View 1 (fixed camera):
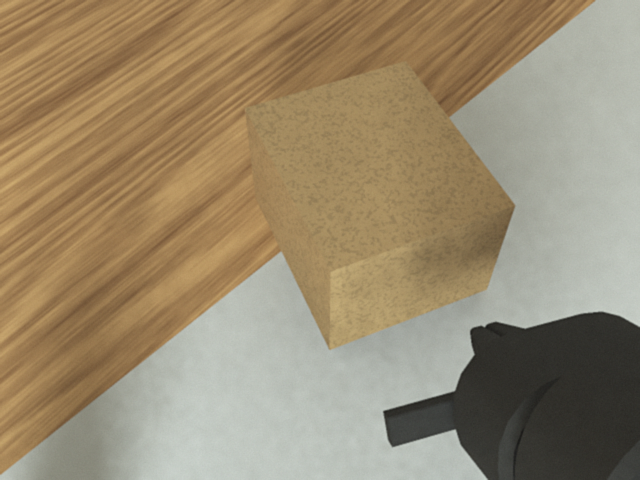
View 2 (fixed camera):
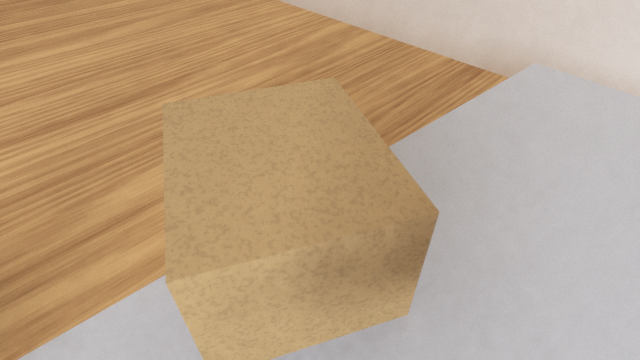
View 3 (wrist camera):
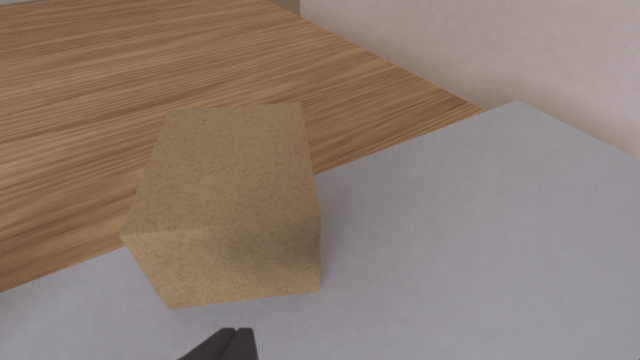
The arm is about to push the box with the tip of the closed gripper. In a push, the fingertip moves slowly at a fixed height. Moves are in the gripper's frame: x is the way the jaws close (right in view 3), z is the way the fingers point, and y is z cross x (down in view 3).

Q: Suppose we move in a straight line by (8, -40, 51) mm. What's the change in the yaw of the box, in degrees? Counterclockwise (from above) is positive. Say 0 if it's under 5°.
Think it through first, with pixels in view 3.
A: The push goes from (237, 338) to (273, 214).
In view 3, it goes mostly up.
The center of mass is at (240, 196). Projected to the push's height, it's at (235, 174).
The push's line passes right of the center of mass.
Pushing up, right of the center of mass, turns it counterclockwise.
Answer: 9
